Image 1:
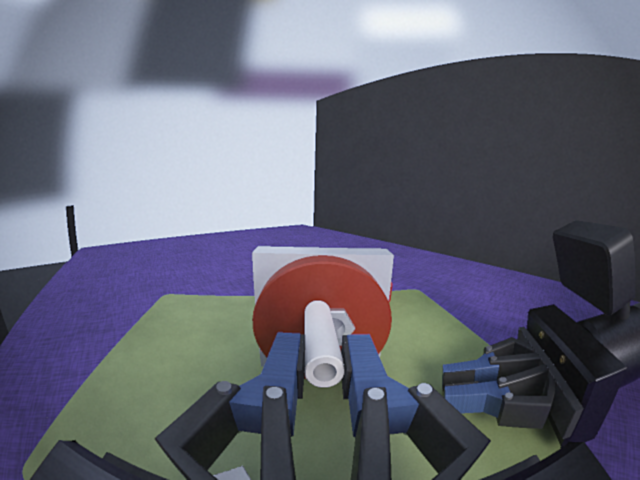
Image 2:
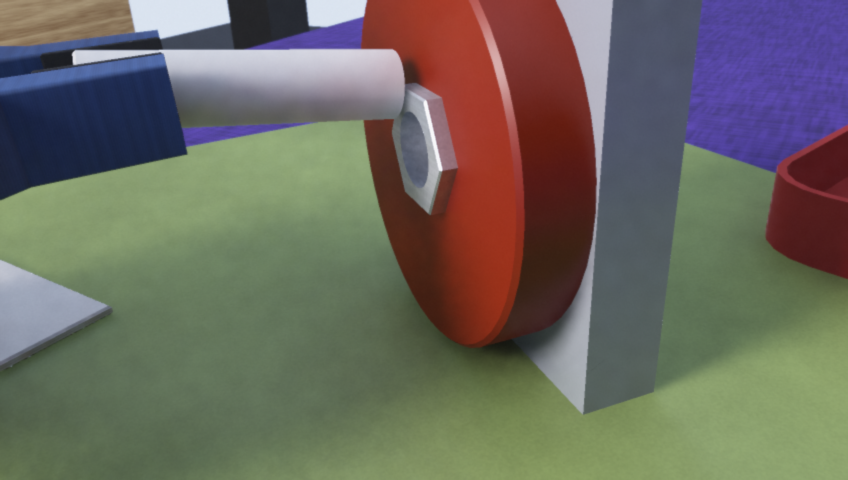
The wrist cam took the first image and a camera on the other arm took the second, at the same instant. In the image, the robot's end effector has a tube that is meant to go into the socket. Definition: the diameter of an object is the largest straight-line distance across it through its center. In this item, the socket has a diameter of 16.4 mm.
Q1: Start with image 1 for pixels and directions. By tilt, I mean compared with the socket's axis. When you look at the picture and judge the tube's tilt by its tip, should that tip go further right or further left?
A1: The tip should go further right.

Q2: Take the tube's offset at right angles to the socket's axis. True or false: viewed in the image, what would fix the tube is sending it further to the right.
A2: True

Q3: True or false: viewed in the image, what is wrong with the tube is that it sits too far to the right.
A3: False

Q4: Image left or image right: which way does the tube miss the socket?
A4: Image left

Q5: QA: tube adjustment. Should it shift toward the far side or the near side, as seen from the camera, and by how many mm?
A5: Far side, 13 mm

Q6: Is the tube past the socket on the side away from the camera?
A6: No

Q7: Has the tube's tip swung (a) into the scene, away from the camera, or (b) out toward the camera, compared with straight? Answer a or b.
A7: a

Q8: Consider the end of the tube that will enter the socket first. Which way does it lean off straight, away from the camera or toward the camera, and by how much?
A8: Away from the camera, 6°
